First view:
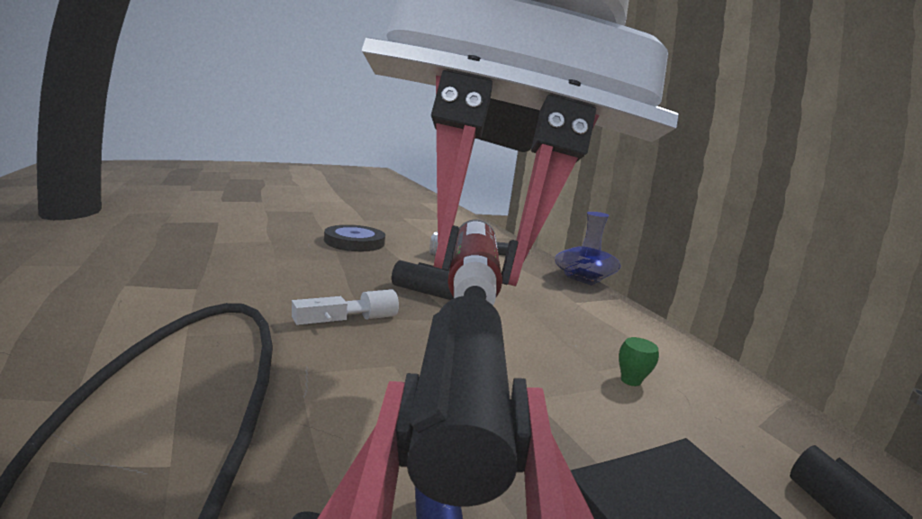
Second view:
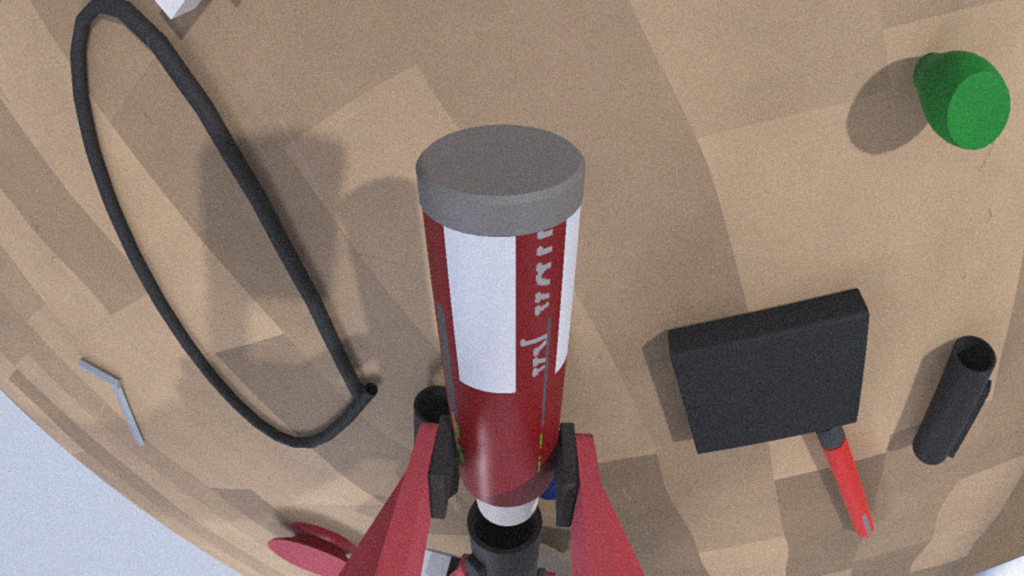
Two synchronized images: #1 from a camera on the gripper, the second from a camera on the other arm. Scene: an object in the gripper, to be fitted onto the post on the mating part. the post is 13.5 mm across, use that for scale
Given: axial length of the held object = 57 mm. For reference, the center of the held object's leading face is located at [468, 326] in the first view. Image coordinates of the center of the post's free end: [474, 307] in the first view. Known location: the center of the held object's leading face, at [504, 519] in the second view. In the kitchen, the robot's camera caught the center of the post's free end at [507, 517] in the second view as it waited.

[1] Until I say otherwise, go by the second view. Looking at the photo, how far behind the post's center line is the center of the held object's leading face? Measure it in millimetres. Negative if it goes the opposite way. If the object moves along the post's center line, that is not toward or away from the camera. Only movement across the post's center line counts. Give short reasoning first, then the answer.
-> The second view: leading end at [504, 519], post at [507, 517]
The first view: leading end at [468, 326], post at [474, 307]
Let g be the gap along the axis, d the offset away from the second view's camera, and s the offset to the right in the second view
s ≈ -0.8 mm
In the second view it looks 0.6 mm out along the axis: 0.42 g - 0.91 d - 0.01 s = 0.6
In the first view it looks 4.9 mm out along the axis: 0.36 g + 0.89 d + 0.28 s = 4.9
Solving: g = 7.4 mm, d = 2.8 mm
Answer: 2.8
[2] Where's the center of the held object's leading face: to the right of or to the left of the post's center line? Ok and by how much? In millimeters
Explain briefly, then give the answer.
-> Leading end at [504, 519], post at [507, 517]
Gap along the axis ≈ 7.4 mm
Pushed straight on, it lands at [504, 506]
Its miss has a component of 3.6 px to the left
Scale that way ≈ 4.6 px/mm
Offset = 3.6 / 4.6 = 0.8 mm
Answer: Left, 0.8 mm
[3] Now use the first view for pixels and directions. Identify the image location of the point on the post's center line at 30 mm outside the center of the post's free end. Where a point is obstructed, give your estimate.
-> [473, 357]
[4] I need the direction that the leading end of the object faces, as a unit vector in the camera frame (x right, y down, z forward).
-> [0.03, -0.27, 0.96]
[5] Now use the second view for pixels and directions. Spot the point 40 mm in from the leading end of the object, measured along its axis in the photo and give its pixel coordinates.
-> [506, 574]
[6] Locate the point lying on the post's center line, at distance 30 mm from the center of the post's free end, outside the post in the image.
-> [509, 563]
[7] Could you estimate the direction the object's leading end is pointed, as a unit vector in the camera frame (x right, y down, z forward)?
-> [0.00, -0.76, -0.65]
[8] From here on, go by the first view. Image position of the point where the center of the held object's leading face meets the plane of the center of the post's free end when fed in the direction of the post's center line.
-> [469, 315]
